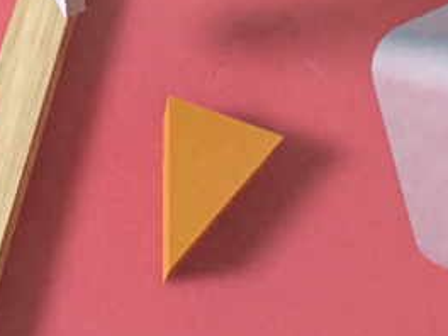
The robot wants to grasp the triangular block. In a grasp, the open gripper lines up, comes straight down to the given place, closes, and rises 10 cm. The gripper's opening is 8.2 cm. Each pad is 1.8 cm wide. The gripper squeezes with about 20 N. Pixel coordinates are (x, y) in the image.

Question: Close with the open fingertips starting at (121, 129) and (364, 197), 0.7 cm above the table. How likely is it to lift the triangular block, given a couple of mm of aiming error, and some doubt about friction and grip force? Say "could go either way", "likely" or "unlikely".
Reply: likely
